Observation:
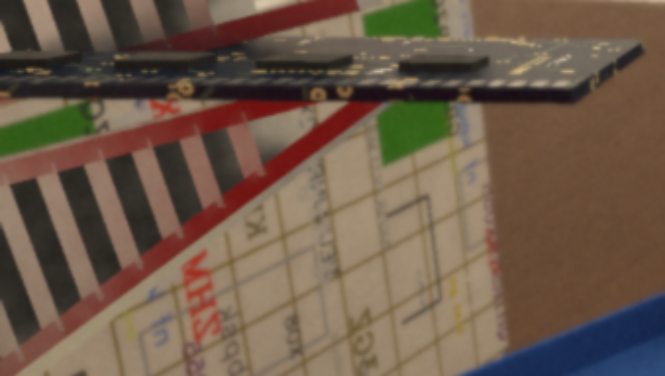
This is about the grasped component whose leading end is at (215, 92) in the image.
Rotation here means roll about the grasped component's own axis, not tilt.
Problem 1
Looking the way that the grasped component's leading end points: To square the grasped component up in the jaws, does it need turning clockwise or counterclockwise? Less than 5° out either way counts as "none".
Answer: Clockwise

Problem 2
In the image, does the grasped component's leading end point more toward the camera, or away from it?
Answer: Toward

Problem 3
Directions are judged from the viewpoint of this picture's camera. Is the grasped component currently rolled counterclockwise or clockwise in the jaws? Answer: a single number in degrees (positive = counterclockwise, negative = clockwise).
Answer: -15

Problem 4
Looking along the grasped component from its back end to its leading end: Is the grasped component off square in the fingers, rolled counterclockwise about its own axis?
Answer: Yes

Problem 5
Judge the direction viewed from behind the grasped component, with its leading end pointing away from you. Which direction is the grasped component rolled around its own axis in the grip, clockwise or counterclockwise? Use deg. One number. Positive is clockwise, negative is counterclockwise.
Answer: -15
